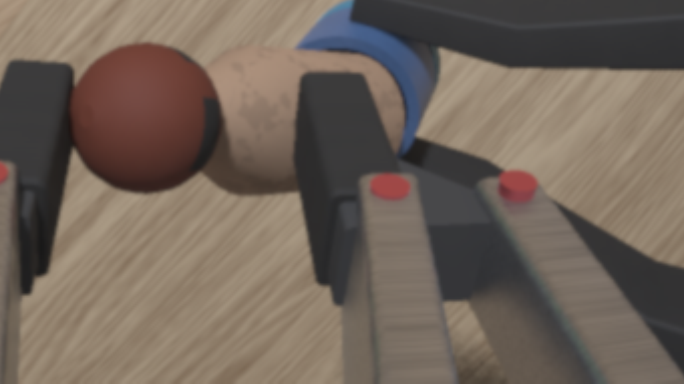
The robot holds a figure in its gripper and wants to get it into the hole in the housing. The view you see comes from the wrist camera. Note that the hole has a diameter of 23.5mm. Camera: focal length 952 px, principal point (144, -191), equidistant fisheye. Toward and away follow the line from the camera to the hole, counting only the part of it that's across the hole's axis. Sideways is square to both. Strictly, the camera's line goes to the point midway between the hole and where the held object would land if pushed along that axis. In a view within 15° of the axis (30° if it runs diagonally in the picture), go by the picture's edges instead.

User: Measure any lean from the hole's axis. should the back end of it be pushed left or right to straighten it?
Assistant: right

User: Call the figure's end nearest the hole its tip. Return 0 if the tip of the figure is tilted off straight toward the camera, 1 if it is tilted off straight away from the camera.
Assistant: 1

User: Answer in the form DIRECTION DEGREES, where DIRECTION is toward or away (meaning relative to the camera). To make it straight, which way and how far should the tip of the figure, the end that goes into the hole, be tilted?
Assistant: toward 9.5

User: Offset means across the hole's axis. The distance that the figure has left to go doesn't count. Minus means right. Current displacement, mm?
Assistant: -1.9 mm

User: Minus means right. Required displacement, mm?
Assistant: 1.9 mm

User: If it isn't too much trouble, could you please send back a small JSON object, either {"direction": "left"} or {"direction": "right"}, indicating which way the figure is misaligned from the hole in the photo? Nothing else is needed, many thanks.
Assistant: {"direction": "right"}

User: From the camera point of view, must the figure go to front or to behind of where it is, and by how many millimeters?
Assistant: To behind, 2.2 mm

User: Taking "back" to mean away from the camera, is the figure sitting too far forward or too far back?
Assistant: too far forward

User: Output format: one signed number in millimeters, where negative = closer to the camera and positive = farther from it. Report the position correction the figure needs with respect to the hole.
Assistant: 2.2
